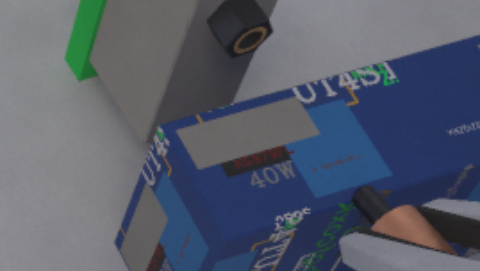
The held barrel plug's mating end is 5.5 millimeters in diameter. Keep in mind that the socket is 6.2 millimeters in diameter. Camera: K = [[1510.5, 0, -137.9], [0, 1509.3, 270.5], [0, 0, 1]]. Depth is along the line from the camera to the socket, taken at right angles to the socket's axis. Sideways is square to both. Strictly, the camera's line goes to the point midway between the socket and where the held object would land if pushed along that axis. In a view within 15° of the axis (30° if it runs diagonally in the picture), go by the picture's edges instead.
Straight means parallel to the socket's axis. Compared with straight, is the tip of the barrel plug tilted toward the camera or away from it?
The tip is tilted 8° away from the camera.

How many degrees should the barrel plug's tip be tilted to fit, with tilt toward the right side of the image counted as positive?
6°

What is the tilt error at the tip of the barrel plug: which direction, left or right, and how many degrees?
Left, 6°
